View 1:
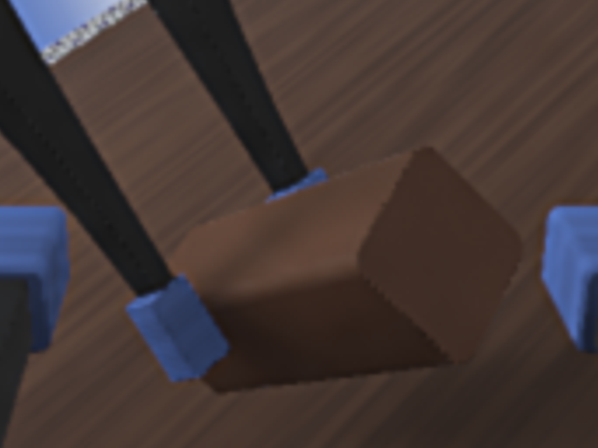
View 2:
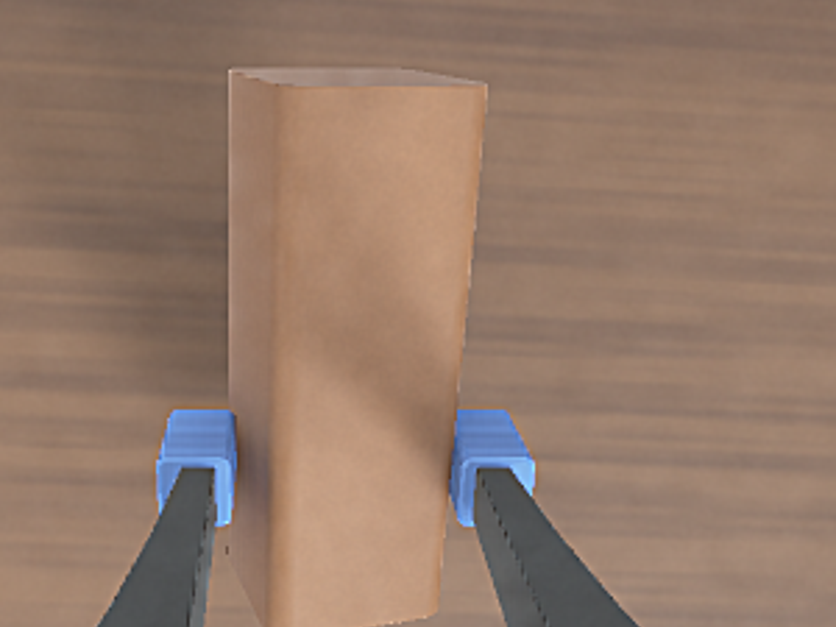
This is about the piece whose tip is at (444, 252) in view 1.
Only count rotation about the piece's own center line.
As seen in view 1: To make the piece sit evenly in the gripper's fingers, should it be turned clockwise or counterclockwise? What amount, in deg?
18° clockwise

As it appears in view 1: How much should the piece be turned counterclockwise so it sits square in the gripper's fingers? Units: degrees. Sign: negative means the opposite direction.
-18

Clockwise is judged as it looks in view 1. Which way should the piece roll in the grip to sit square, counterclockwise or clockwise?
clockwise

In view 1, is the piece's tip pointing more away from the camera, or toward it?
toward

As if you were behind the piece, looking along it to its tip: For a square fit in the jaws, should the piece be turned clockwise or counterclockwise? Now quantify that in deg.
18° counterclockwise
